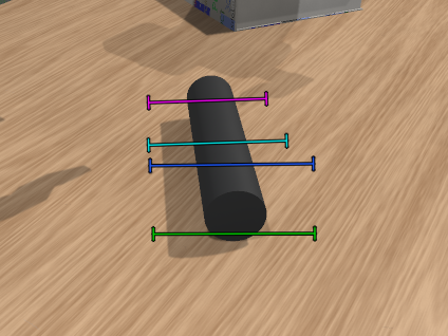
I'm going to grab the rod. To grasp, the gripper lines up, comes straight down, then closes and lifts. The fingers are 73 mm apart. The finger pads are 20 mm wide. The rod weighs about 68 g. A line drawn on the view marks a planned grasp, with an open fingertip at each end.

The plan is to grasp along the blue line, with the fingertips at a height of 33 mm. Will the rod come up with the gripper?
No
